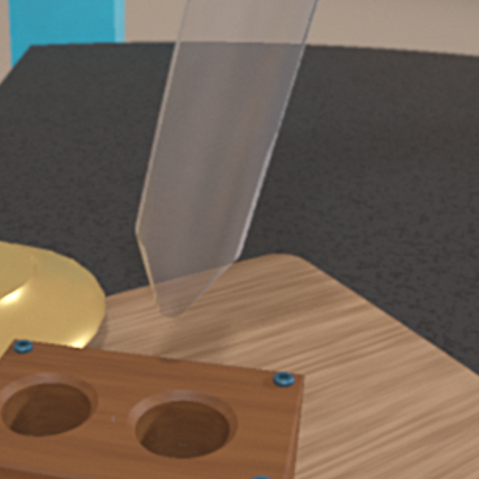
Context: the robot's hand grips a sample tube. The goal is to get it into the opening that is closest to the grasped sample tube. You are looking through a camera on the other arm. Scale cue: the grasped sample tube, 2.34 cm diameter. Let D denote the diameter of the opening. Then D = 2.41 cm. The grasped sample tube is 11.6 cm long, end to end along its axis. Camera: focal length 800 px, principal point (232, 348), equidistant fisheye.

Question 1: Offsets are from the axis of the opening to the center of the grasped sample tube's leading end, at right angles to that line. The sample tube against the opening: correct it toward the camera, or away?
toward the camera
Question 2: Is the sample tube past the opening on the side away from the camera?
Yes
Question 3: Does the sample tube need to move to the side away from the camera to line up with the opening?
No
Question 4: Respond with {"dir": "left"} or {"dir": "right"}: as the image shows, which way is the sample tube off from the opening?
{"dir": "left"}
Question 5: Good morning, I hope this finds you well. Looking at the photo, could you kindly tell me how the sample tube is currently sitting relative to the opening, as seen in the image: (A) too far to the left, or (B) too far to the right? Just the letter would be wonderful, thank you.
A
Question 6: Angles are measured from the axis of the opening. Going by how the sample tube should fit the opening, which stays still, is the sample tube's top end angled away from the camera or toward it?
The top end is angled 10 degrees toward the camera.
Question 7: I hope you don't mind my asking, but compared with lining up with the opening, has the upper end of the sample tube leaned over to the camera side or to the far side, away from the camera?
Camera side
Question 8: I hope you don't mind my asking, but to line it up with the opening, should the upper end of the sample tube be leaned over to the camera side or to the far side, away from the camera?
Far side
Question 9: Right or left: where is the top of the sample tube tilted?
right
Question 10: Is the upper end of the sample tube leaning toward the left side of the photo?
No
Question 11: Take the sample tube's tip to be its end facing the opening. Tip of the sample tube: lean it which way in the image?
Right
